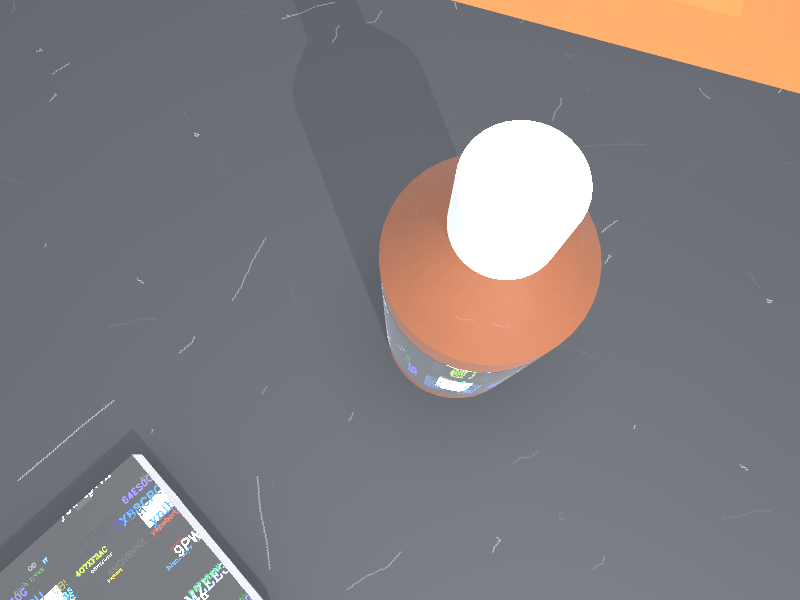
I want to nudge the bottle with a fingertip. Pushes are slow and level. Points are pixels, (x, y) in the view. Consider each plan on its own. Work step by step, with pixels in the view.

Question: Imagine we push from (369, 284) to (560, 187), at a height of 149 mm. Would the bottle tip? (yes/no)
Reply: Center of mass: (471, 294)
The push is 149 mm up, and the edge of the base is 31 mm past the center of mass.
Tipping takes table friction over about 0.2, and most tables have more.
Answer: yes

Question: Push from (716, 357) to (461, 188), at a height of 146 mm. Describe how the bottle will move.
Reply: Center of mass: (471, 294)
The push is 146 mm up, and the edge of the base is 31 mm past the center of mass.
Tipping takes table friction over about 0.2, and most tables have more.
Answer: It starts to tip over.
